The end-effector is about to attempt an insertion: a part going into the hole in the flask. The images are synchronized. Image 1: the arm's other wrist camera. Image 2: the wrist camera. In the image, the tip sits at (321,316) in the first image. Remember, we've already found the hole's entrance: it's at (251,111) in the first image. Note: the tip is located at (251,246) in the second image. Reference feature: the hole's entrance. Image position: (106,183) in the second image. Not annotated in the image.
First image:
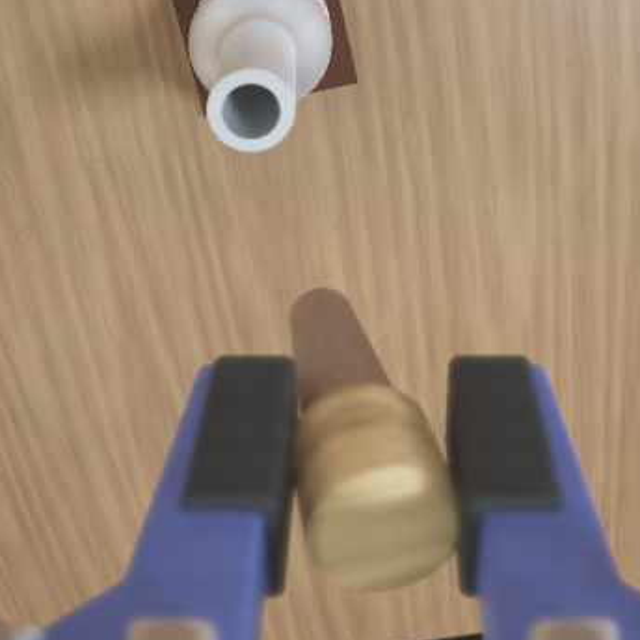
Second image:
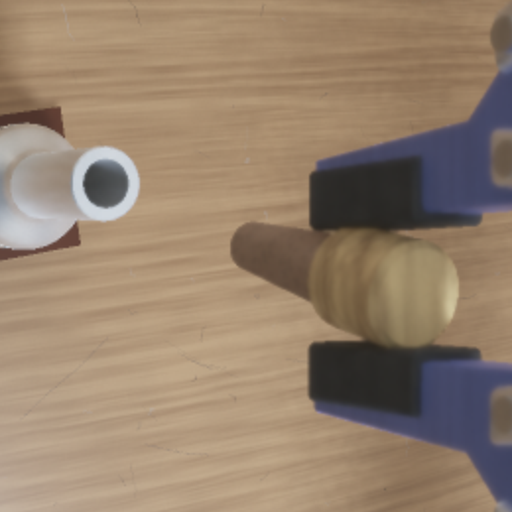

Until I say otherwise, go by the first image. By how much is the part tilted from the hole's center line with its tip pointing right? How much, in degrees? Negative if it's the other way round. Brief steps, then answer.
Tip at (321,316)
30 mm back along its center line: (359,442)
If it were straight, that would be at (328,444)
The difference has a component of 30.8 px right
At about 9.09 px/mm, that's 30.8 / 9.09 = 3.4 mm
Its back end leans asin(3.4 / 30) = 7° that way, so its tip points left
Answer: -7
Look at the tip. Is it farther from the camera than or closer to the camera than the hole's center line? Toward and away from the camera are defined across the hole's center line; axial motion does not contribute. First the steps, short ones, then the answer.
The first image: tip at (321,316), hole at (251,111)
The second image: tip at (251,246), hole at (106,183)
Let g be the gap along the axis, d the offset away from the first image's camera, and s the offset to the right in the first image
s ≈ 12.2 mm
In the first image it looks 25.9 mm out along the axis: 0.29 g + 0.95 d - 0.09 s = 25.9
In the second image it looks 24.6 mm out along the axis: 0.38 g - 0.91 d - 0.13 s = 24.6
Solving: g = 79.1 mm, d = 4.3 mm
Answer: Farther
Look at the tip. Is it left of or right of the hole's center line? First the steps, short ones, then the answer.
Tip at (321,316), hole at (251,111)
Gap along the axis ≈ 78.7 mm
Pushed straight in, it lands at (311,133)
Its miss has a component of 61.3 px right
Scale that way ≈ 5.02 px/mm
Offset = 61.3 / 5.02 = 12.2 mm
Answer: Right
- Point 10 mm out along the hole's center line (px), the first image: (249,126)
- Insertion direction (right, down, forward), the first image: [-0.07, -0.54, 0.84]
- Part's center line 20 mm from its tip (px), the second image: (314,265)
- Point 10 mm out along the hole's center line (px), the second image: (122,183)
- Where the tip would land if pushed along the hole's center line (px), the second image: (84,233)
